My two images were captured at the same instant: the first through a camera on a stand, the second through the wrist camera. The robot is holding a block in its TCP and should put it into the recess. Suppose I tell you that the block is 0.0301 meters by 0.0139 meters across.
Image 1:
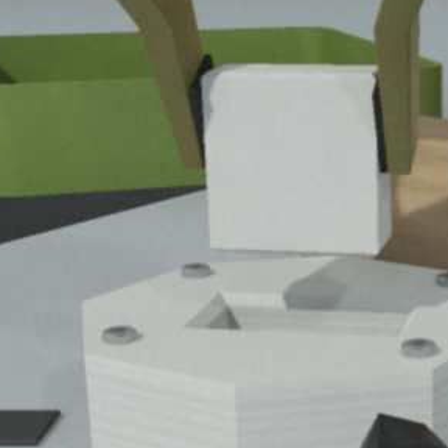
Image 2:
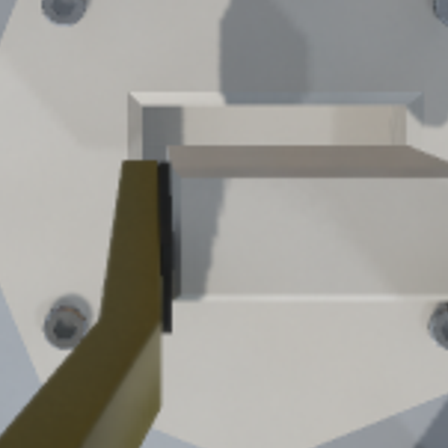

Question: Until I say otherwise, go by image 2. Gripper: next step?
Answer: It's lined up and straight, so push it straight in.
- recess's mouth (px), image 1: (306, 313)
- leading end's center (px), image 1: (302, 246)
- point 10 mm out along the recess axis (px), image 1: (304, 260)
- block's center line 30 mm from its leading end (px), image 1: (297, 77)
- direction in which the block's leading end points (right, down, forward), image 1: [0.01, 0.95, 0.32]
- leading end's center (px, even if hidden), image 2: (285, 199)
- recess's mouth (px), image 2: (275, 179)
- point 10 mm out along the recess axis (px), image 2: (283, 187)
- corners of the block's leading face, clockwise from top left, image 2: (172, 151), (398, 151), (396, 247), (172, 247)
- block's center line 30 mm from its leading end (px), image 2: (316, 234)
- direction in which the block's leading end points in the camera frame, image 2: [0.00, -0.07, 1.00]
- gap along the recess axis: 12.9 mm
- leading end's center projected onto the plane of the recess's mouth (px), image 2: (274, 187)
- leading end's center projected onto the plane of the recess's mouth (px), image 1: (304, 314)
